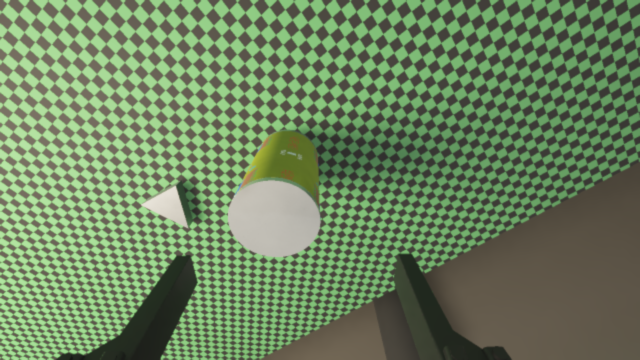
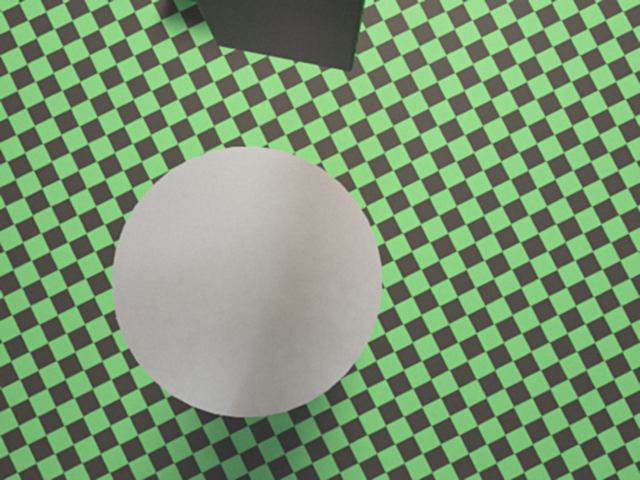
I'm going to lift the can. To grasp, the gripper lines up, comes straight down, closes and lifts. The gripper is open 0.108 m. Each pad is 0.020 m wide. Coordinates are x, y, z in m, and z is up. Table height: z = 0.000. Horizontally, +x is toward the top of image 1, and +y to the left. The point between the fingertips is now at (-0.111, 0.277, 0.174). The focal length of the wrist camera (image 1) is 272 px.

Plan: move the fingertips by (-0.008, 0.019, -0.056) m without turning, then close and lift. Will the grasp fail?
No
